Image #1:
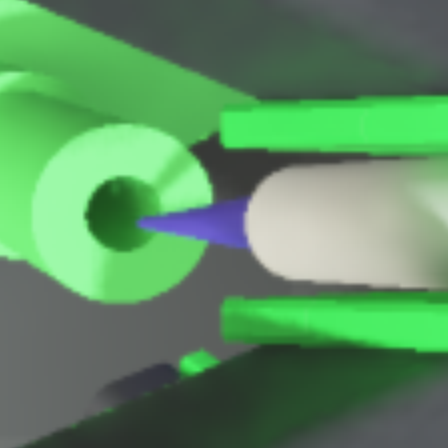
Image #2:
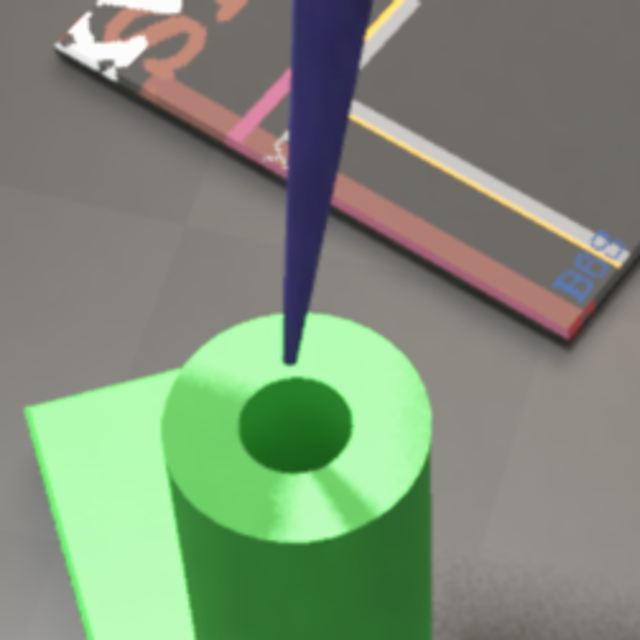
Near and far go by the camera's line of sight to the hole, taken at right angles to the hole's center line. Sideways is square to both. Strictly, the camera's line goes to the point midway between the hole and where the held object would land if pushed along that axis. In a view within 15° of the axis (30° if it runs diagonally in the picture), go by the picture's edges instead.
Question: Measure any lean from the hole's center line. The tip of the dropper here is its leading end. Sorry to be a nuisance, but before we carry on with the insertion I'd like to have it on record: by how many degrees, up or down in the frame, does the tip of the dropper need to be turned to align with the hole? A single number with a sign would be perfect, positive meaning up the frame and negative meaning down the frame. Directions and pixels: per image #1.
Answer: +6°
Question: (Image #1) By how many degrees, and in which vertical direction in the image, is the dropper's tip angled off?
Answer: 6° down
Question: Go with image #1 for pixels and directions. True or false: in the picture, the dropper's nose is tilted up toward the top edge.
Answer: False
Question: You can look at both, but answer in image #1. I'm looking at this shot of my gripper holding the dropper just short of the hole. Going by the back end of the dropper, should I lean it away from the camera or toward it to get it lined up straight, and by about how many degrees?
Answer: Away from the camera, 3°
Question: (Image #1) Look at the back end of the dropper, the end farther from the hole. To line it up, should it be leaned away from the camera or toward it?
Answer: Away
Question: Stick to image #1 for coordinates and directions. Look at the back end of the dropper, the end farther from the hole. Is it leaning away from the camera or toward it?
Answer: Toward it
